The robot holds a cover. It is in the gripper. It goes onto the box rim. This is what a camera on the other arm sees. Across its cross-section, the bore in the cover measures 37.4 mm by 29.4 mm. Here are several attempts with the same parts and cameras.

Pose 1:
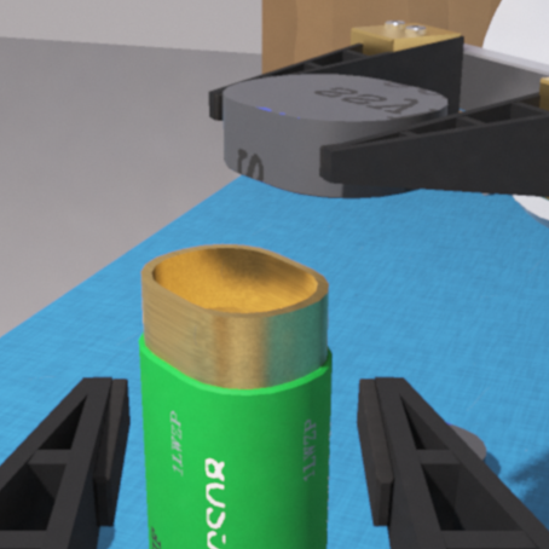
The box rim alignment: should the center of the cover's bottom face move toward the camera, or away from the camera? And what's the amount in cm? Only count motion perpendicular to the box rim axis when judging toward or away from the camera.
Toward, 0.52 cm

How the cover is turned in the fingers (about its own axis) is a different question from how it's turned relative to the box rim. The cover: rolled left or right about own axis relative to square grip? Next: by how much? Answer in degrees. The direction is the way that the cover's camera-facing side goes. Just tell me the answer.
Right, 12 degrees

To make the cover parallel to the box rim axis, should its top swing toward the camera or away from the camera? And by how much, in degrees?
0 degrees

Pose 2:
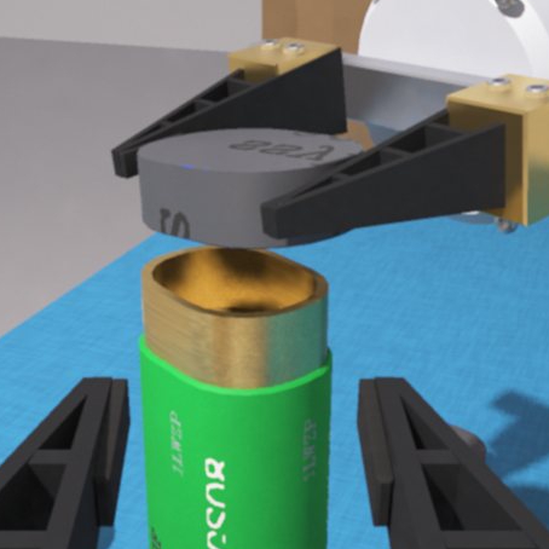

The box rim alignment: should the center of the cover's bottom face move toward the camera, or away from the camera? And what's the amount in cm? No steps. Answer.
Toward, 0.10 cm

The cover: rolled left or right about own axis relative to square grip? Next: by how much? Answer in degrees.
Right, 8 degrees

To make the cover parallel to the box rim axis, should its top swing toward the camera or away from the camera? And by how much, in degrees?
Toward, 4 degrees

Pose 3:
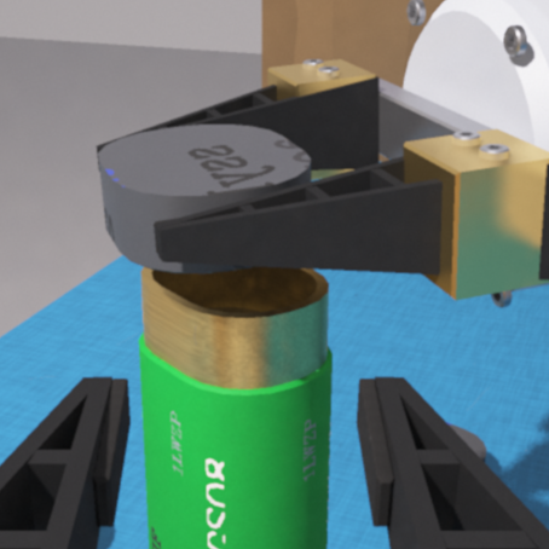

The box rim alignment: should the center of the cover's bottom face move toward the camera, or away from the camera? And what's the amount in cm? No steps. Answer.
Away, 0.62 cm

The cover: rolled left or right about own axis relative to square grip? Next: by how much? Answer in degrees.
0 degrees

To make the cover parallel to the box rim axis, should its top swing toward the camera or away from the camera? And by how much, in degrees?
Away, 1 degree

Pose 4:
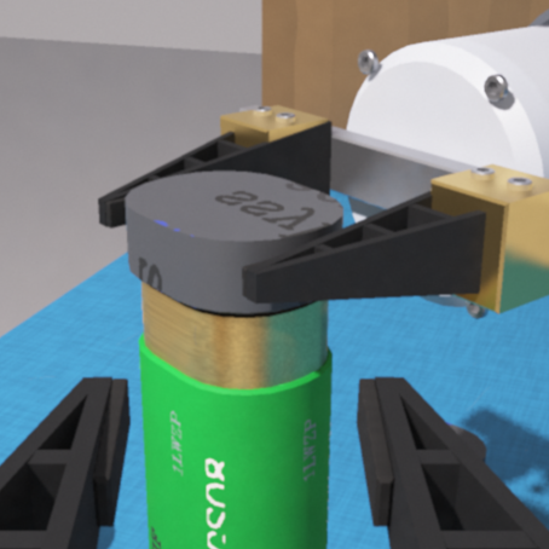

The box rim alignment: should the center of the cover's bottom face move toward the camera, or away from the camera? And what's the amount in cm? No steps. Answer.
0.00 cm

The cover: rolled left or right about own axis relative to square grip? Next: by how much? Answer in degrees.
0 degrees

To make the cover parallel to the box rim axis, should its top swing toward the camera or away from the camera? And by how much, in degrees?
0 degrees

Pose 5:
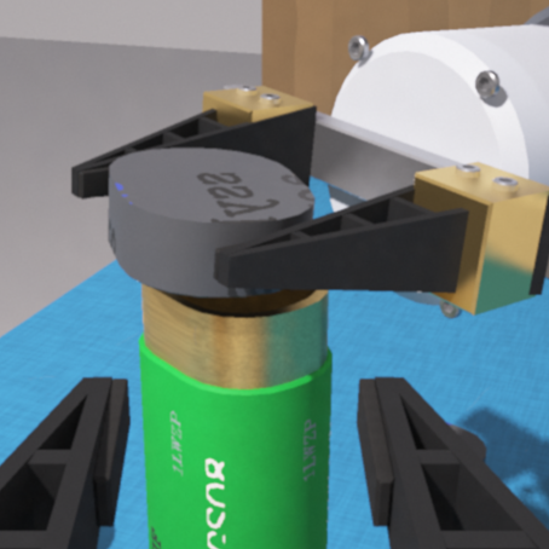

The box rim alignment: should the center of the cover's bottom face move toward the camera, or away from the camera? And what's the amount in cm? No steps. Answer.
Away, 0.36 cm

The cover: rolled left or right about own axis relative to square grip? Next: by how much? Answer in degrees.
Left, 21 degrees

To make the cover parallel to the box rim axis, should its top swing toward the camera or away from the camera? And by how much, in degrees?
Away, 1 degree

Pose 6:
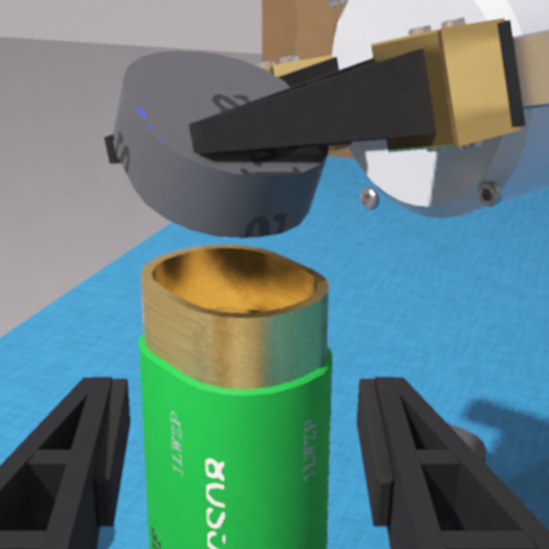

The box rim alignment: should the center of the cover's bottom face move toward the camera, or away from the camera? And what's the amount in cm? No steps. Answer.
Toward, 0.56 cm

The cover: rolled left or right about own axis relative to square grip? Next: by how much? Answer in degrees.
Left, 13 degrees

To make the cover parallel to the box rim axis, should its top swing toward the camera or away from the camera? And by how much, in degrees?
Away, 16 degrees

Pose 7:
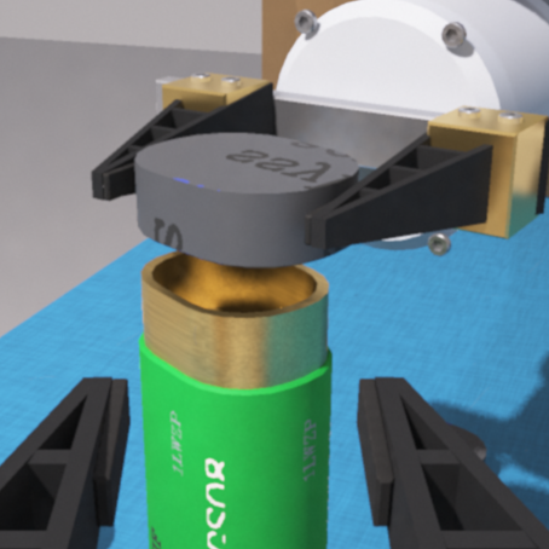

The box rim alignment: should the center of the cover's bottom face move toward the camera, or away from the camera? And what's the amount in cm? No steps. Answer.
Toward, 0.22 cm

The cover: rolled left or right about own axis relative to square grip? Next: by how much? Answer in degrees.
Left, 12 degrees

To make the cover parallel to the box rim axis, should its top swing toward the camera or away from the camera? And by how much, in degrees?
0 degrees

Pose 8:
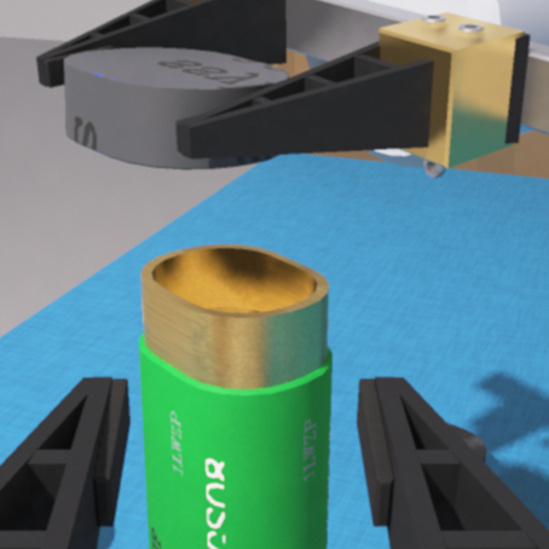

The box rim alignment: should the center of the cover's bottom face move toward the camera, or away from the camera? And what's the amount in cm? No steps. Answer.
Toward, 0.27 cm

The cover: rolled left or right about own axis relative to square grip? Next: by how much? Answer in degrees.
0 degrees

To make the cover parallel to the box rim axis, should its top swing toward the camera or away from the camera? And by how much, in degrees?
Toward, 1 degree
